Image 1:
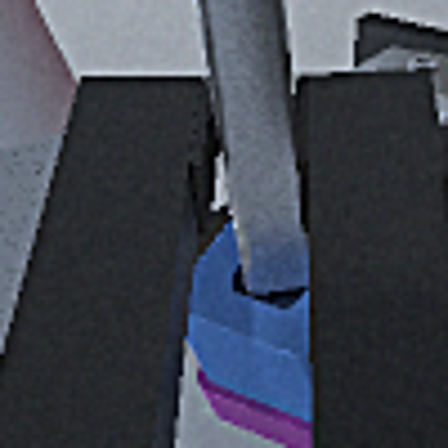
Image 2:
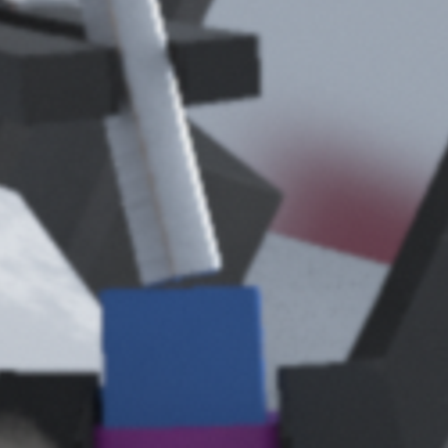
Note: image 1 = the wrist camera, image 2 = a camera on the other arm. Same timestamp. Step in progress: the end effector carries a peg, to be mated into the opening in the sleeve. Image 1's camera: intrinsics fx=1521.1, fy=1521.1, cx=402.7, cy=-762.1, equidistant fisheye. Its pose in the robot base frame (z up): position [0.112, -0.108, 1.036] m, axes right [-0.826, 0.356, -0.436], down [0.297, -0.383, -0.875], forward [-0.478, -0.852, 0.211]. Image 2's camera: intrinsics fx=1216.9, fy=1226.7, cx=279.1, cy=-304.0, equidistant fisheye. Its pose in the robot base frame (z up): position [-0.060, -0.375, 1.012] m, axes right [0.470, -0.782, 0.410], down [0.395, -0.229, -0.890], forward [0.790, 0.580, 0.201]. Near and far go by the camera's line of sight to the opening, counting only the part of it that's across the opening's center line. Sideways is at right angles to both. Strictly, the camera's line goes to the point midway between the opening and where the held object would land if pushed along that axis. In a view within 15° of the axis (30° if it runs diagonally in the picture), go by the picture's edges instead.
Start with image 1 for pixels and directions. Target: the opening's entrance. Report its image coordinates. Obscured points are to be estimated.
x=277, y=271
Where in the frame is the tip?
x=276, y=264
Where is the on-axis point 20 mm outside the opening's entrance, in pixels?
x=236, y=175
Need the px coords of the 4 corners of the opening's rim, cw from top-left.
x=265, y=233, x=330, y=255, x=290, y=311, x=225, y=286
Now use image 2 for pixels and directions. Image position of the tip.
x=182, y=279
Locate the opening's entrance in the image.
x=183, y=289
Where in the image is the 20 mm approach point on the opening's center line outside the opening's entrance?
x=178, y=149
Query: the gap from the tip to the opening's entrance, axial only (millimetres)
1.4 mm
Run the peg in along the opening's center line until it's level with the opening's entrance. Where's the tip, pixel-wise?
x=182, y=289
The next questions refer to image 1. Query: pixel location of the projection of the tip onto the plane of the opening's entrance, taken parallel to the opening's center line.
x=279, y=270
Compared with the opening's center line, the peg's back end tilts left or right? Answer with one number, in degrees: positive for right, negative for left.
7
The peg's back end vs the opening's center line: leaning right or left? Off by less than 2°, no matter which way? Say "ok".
right
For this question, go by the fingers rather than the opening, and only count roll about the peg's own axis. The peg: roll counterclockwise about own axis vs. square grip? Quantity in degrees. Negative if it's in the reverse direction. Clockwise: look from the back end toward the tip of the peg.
10
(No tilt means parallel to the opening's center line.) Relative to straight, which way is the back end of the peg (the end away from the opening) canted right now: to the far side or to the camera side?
Camera side
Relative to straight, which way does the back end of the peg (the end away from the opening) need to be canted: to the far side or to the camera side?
Far side
